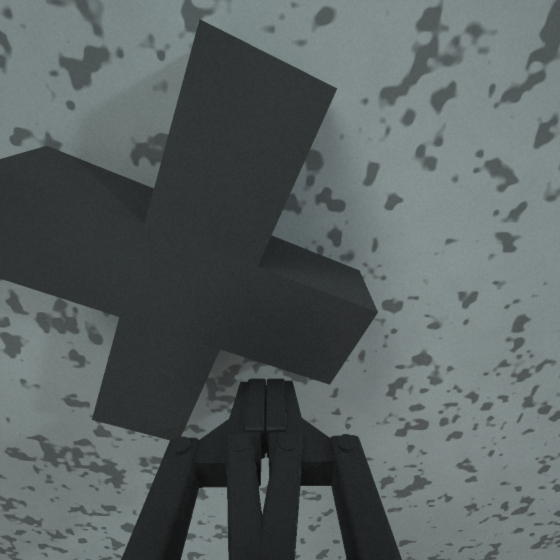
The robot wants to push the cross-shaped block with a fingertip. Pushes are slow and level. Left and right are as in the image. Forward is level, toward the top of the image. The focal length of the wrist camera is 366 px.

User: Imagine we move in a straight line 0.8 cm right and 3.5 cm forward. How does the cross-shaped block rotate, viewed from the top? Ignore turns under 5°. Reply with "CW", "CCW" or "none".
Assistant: CCW

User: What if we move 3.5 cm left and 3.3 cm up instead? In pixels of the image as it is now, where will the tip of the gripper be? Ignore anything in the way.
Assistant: [123, 492]

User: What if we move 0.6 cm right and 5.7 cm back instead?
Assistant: [285, 496]

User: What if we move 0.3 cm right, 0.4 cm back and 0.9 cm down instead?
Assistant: [275, 382]

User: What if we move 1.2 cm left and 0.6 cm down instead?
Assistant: [232, 379]

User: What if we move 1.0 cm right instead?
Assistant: [298, 392]

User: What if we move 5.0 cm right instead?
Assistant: [418, 391]

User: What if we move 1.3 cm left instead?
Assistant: [227, 392]
